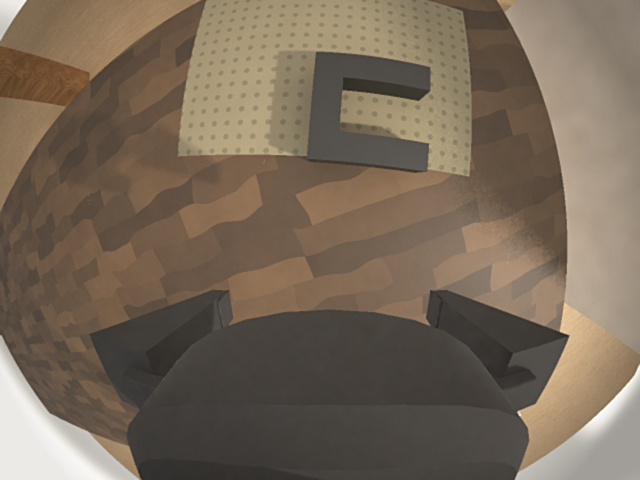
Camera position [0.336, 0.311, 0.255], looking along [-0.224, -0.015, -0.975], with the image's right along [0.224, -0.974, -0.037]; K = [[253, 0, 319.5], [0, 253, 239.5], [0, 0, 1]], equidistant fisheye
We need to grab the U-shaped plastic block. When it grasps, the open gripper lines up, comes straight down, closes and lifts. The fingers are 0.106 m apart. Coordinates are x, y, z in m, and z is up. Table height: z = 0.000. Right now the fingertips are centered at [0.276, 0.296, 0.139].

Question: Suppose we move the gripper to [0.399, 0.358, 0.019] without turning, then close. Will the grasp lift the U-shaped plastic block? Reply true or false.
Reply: true

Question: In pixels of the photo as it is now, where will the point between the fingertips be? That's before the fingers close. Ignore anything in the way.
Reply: [294, 109]

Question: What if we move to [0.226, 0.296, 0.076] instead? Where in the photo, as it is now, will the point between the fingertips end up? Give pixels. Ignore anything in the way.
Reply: [315, 323]

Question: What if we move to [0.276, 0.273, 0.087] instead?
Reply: [361, 279]

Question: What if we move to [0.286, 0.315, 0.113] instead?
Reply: [303, 265]

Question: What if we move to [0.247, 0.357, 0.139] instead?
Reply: [215, 325]

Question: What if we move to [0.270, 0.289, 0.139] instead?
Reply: [340, 320]

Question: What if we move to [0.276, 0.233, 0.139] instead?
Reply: [437, 326]

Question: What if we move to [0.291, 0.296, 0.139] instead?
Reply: [336, 282]

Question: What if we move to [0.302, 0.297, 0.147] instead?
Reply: [342, 267]
